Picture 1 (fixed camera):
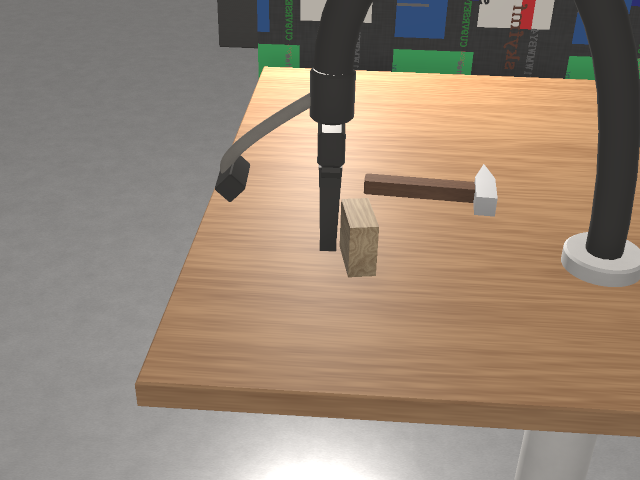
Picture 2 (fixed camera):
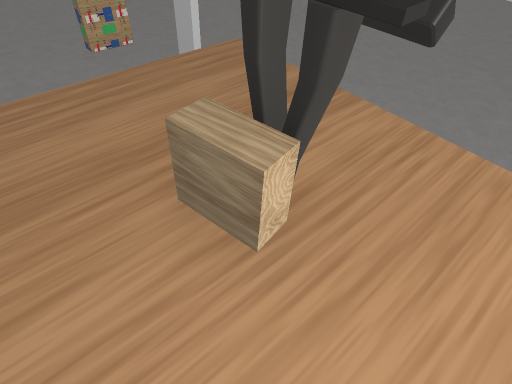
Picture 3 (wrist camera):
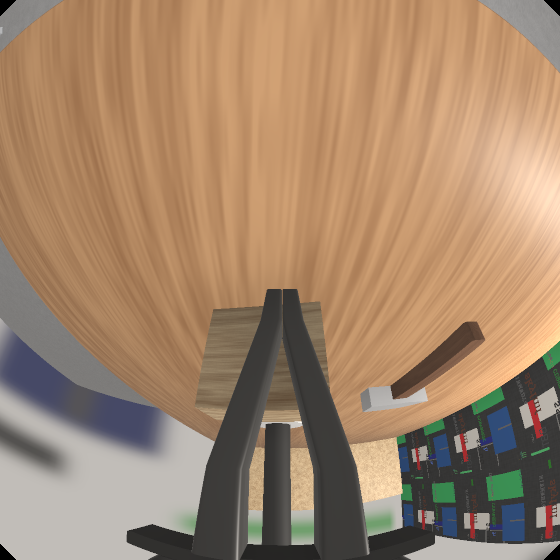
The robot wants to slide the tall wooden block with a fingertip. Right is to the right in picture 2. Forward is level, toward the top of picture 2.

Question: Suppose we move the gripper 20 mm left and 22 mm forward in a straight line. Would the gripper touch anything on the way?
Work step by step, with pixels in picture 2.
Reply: Path of the gripper's tip: (277, 180) to (248, 158)
Height above the table: 11 mm to 11 mm
Nothing is in the way.
Answer: No.
